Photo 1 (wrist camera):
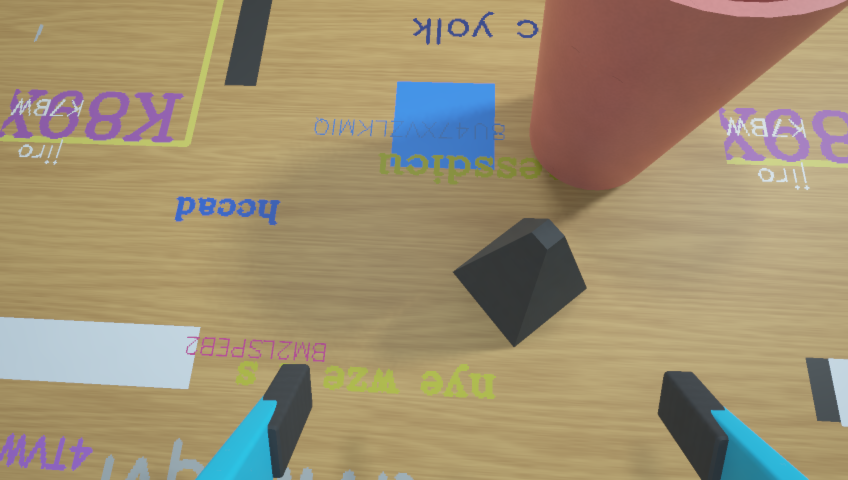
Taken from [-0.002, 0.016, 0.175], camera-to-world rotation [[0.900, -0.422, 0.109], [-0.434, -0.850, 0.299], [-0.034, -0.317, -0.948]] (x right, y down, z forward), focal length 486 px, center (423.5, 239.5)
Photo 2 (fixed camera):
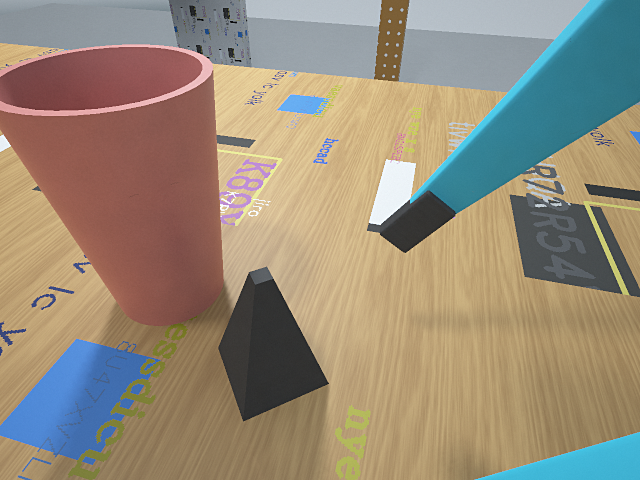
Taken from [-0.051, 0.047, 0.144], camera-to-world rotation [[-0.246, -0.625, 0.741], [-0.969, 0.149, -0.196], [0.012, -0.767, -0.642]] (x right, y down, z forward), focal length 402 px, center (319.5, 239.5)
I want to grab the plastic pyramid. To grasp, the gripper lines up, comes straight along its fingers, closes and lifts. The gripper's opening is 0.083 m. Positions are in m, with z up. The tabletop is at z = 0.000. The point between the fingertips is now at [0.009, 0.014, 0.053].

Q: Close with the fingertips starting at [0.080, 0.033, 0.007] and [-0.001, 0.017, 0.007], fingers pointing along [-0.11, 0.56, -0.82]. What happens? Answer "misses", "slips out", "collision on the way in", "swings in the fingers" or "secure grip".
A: slips out
